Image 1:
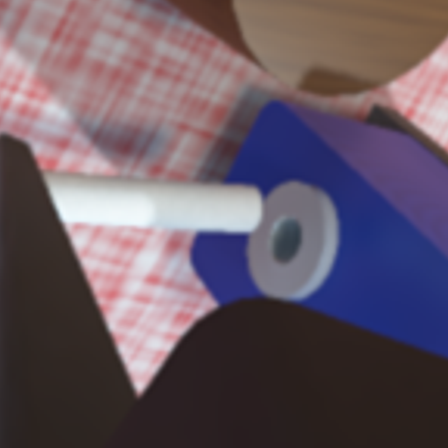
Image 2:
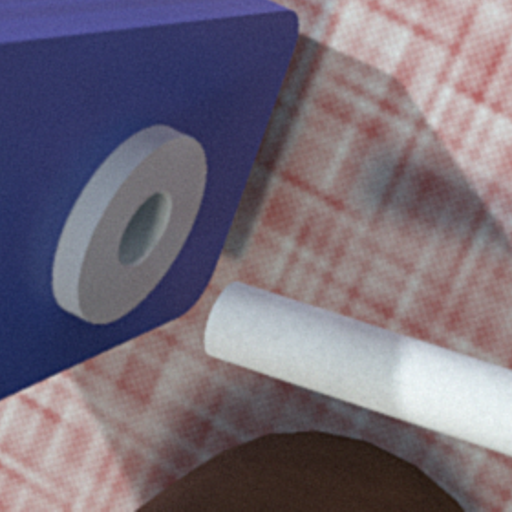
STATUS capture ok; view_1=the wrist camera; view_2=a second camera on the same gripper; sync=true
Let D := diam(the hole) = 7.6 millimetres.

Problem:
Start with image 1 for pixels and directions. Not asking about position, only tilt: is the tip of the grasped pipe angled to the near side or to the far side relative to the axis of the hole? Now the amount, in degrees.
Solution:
near side, 4.7°
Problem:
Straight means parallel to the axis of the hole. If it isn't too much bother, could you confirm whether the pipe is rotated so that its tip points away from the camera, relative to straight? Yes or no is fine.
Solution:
No
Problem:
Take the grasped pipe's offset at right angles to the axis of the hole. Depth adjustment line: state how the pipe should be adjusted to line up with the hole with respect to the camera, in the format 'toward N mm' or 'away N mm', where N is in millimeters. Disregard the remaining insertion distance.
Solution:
away 2.1 mm
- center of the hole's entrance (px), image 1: (285, 239)
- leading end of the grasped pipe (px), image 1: (249, 209)
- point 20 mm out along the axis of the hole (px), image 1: (189, 222)
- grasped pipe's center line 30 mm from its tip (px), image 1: (77, 197)
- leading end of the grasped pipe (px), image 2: (224, 318)
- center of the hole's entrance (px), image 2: (145, 230)
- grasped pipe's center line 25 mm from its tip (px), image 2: (469, 398)
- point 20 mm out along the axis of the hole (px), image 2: (325, 319)
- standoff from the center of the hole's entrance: 0.0106 m
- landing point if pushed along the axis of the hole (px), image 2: (130, 271)
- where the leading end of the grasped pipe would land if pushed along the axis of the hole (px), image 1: (298, 218)
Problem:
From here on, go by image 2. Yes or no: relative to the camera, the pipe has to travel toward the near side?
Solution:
Yes
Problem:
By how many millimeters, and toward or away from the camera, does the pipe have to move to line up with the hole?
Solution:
1.7 mm toward the camera.
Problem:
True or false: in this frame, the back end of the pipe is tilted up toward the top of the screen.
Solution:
True
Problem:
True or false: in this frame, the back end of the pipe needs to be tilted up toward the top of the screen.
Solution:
False
